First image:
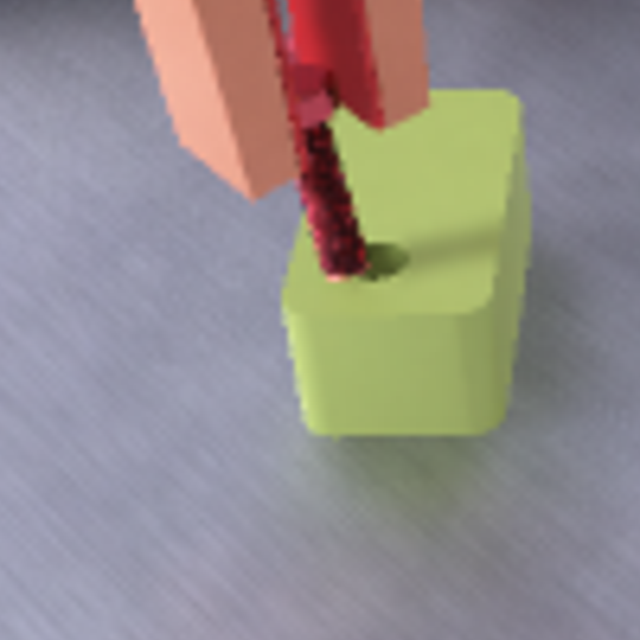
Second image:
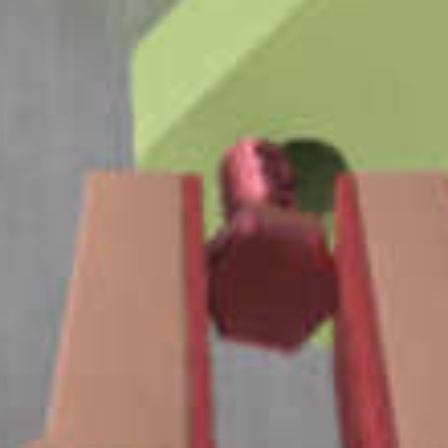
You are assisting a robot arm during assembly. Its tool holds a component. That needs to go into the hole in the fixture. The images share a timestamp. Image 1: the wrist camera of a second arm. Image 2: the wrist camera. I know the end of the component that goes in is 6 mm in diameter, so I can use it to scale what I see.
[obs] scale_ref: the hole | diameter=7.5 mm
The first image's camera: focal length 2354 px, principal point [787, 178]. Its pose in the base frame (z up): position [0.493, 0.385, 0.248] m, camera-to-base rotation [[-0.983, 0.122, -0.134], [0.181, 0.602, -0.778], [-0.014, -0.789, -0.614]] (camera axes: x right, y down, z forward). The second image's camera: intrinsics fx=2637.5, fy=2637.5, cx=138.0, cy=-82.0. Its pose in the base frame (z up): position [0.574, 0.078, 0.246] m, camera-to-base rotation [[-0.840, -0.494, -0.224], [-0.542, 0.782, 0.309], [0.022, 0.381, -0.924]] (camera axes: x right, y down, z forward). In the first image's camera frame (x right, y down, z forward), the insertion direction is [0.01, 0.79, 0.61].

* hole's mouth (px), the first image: [378, 260]
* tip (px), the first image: [346, 267]
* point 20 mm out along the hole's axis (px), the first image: [358, 132]
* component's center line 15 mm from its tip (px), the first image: [316, 164]
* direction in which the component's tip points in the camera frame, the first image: [0.15, 0.84, 0.52]
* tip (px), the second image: [255, 171]
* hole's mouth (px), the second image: [303, 179]
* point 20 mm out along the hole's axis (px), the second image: [325, 309]
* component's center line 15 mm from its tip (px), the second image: [263, 234]
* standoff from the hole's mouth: 0.6 mm
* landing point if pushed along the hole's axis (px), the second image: [254, 167]
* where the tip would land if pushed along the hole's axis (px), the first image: [347, 270]
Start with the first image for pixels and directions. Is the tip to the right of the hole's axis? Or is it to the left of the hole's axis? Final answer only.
left
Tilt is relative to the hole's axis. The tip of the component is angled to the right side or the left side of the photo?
It is angled to the right side.
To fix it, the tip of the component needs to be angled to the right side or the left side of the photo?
It needs to be angled to the left side.
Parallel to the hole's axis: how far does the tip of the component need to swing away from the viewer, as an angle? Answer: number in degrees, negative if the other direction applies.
+8
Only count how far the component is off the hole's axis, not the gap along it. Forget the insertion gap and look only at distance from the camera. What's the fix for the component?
Move it away from the camera.
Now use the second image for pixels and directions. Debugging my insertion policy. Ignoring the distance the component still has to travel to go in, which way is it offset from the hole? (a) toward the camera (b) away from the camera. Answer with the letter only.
a
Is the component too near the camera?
Yes
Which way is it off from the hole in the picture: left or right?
Left
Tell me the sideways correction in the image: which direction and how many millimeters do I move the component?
Right, 3.7 mm
